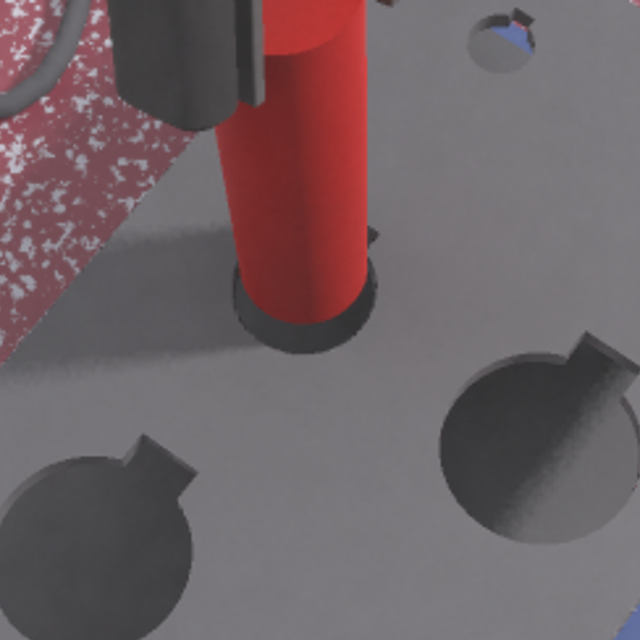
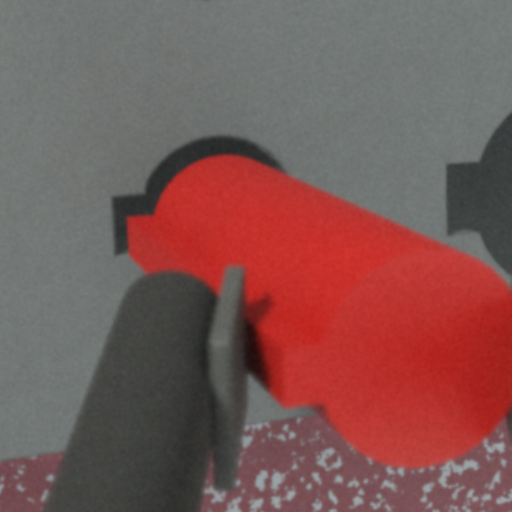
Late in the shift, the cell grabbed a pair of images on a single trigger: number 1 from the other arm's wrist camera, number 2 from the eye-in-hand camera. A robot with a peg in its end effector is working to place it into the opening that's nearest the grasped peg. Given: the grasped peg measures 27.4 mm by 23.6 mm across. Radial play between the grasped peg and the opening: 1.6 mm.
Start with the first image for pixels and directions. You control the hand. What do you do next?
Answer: It's lined up and straight, so guide it straight in.
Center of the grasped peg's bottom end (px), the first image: (303, 265)
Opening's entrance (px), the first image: (303, 287)
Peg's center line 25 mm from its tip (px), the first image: (297, 195)
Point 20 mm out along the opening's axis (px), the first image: (298, 236)
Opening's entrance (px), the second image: (221, 218)
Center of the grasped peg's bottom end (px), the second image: (226, 228)
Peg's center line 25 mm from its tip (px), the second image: (271, 257)
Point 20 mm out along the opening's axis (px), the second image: (254, 240)
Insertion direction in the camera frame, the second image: [-0.41, -0.18, 0.89]
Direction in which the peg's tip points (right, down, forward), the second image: [-0.41, -0.18, 0.90]
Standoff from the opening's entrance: 7 mm
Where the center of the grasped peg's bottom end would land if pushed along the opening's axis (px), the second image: (215, 221)
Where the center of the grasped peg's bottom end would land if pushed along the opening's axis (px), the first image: (305, 282)
